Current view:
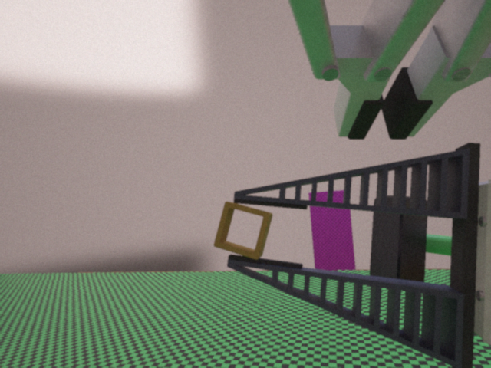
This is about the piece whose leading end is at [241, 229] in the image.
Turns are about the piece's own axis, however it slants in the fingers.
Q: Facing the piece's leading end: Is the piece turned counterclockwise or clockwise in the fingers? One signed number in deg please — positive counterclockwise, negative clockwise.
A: -9
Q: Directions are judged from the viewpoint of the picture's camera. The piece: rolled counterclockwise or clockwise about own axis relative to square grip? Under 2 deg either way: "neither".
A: Clockwise
